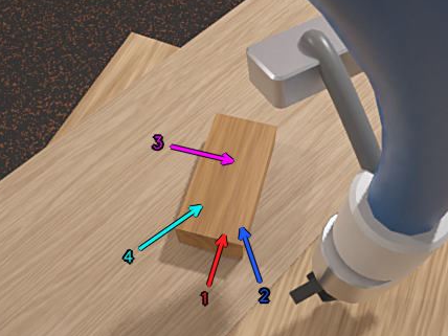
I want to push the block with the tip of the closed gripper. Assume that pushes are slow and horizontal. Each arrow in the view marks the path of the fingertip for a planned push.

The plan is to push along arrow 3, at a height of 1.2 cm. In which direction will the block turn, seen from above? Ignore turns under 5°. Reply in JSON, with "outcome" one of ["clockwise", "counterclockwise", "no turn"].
{"outcome": "clockwise"}
